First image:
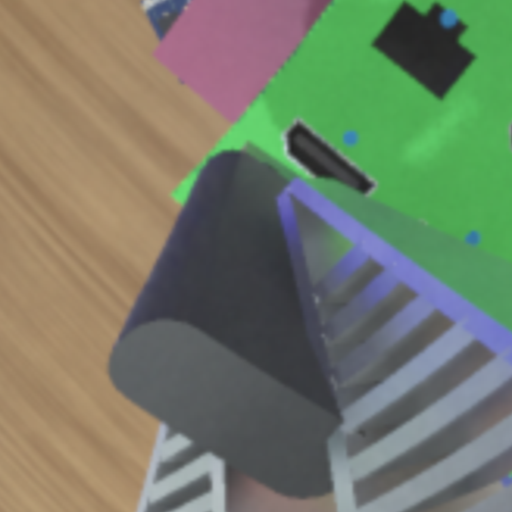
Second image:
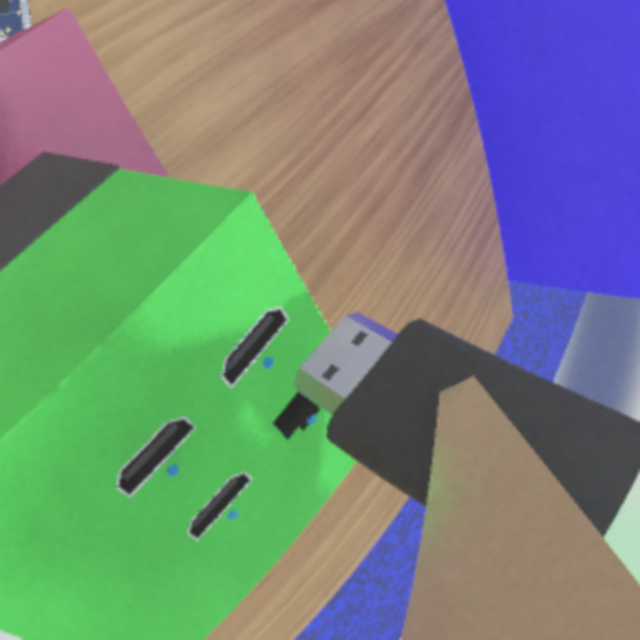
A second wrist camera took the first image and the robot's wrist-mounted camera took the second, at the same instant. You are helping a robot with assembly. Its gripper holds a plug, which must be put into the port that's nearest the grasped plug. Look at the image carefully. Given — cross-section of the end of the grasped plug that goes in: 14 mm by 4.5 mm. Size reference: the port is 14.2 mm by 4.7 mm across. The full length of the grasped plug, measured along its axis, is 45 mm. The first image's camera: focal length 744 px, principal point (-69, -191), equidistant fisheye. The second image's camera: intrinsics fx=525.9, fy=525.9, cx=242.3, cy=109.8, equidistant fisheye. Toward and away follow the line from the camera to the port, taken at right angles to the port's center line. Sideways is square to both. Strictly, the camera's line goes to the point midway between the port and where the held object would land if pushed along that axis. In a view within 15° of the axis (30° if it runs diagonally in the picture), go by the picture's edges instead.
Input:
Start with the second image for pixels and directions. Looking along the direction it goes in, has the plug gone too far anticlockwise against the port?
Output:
Yes

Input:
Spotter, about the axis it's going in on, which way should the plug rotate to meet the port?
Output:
Clockwise

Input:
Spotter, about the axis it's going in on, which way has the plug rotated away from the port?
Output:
Counterclockwise

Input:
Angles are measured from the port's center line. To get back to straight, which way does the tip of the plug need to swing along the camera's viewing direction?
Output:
Away from the camera

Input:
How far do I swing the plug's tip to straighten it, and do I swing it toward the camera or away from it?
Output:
8°, away from the camera

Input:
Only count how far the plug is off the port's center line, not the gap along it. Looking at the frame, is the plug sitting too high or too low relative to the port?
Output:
Too high

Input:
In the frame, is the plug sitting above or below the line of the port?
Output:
Above

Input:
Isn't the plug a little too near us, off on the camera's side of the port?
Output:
No

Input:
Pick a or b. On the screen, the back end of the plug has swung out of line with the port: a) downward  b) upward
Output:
a

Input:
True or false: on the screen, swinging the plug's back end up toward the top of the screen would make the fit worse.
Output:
False

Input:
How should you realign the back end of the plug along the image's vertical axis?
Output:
Tilt it up
